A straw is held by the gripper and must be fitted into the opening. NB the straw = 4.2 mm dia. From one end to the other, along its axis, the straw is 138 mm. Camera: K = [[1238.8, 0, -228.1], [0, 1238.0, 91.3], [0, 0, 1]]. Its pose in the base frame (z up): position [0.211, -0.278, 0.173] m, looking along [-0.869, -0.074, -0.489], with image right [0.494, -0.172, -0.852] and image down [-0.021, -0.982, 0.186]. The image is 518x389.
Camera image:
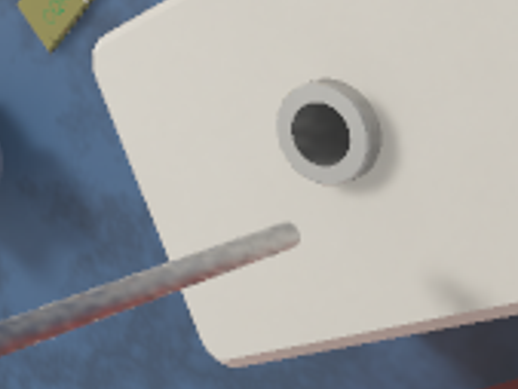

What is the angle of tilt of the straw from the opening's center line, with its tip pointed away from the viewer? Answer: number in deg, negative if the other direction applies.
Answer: 3

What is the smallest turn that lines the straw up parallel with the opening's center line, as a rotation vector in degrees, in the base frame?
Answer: [1, -3, 0]

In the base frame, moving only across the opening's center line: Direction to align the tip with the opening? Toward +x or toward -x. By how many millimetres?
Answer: 0.1 mm -x

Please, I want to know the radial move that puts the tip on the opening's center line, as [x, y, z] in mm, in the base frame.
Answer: [-0.1, 13.5, 0.0]

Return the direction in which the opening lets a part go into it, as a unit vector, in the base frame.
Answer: [0.00, 0.00, -1.00]
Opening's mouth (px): (320, 134)
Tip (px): (288, 235)
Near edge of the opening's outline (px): (346, 124)
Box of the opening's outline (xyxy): [291, 102, 350, 166]
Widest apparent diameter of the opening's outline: 67 px
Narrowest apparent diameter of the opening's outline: 55 px
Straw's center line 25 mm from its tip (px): (180, 274)
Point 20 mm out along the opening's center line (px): (234, 161)
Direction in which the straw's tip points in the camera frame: [0.83, -0.16, 0.53]
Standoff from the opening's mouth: 10.8 mm
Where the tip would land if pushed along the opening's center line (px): (332, 218)
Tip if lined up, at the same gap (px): (274, 148)
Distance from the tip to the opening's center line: 13.5 mm
